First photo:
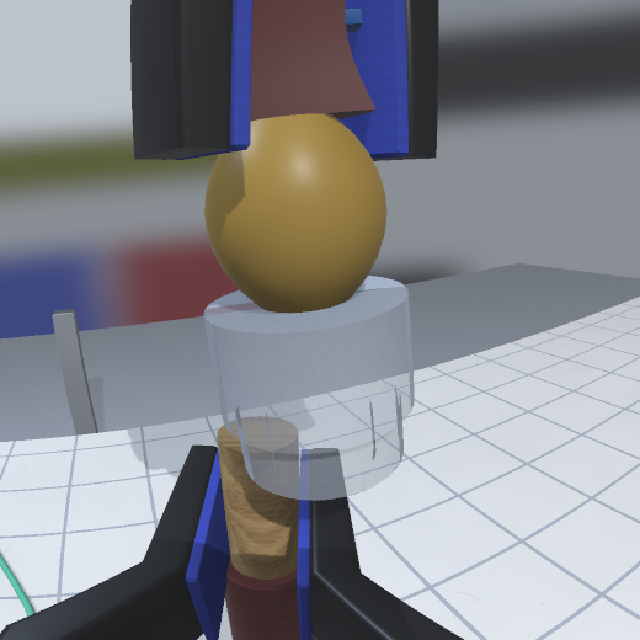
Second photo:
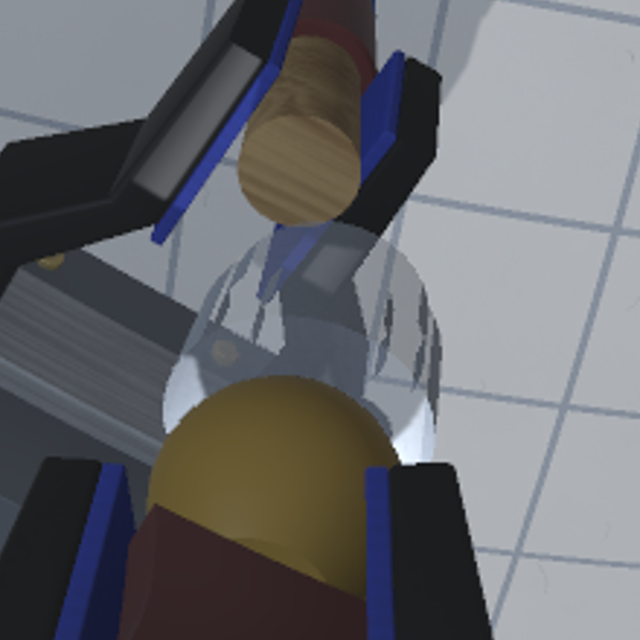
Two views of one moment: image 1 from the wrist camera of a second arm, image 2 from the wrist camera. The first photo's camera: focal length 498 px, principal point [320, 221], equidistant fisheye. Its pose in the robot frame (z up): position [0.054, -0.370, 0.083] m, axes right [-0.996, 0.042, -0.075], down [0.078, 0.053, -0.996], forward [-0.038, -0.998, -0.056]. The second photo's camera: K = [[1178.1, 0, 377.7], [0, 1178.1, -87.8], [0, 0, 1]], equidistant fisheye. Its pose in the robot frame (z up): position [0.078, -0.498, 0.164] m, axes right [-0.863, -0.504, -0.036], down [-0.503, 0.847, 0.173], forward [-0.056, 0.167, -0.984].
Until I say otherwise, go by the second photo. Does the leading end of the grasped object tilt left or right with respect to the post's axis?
right
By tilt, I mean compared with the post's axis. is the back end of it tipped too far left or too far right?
left
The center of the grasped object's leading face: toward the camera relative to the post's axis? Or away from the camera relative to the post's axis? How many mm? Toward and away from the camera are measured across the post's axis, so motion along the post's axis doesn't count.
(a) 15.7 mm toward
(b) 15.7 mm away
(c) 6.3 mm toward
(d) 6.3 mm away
b
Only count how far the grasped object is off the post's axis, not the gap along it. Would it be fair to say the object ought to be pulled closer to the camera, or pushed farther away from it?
pulled
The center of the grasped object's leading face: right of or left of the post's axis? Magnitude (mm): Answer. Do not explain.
4.4 mm right
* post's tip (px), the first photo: [257, 433]
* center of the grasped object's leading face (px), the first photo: [324, 454]
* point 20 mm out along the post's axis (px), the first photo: [251, 320]
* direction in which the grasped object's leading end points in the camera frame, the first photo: [0.10, 0.99, 0.11]
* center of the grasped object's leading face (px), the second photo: [328, 308]
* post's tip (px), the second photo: [299, 172]
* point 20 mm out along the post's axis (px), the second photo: [289, 257]
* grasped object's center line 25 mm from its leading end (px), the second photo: [295, 437]
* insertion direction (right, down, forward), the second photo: [-0.02, -0.20, 0.98]
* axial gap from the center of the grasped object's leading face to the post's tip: 2.7 mm
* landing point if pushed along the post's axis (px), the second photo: [328, 296]
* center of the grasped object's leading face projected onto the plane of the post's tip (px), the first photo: [324, 469]
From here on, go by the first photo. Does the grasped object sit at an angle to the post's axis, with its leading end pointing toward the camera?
no
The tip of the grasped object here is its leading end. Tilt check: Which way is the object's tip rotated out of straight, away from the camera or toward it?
The tip is rotated 2.7° away from the camera.
